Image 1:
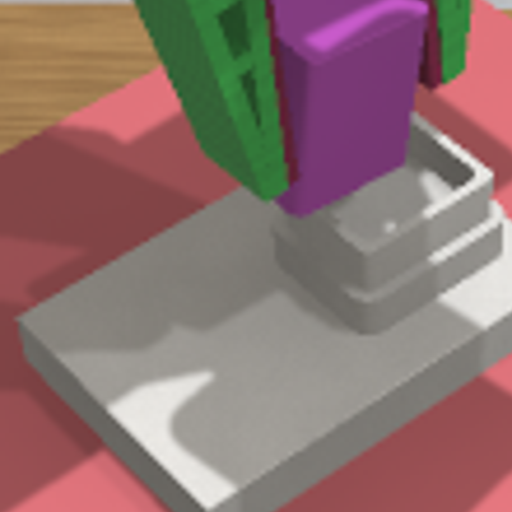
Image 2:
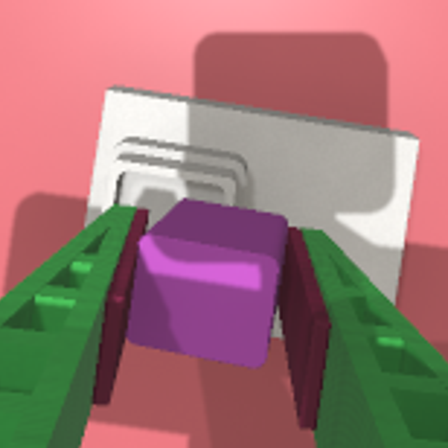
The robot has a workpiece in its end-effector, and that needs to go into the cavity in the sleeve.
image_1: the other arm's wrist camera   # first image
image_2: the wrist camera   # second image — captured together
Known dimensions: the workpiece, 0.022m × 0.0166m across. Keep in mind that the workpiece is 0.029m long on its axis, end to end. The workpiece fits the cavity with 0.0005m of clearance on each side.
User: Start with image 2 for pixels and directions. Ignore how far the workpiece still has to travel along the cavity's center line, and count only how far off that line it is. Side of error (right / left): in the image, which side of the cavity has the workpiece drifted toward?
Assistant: Right

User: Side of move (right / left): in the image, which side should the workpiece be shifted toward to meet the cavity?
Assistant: Left

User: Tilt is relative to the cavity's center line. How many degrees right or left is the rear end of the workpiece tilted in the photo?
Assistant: 6.1° left.

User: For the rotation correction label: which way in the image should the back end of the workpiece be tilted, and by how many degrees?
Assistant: Right, 6.1°

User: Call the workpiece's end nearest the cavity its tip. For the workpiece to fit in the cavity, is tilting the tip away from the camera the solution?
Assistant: No
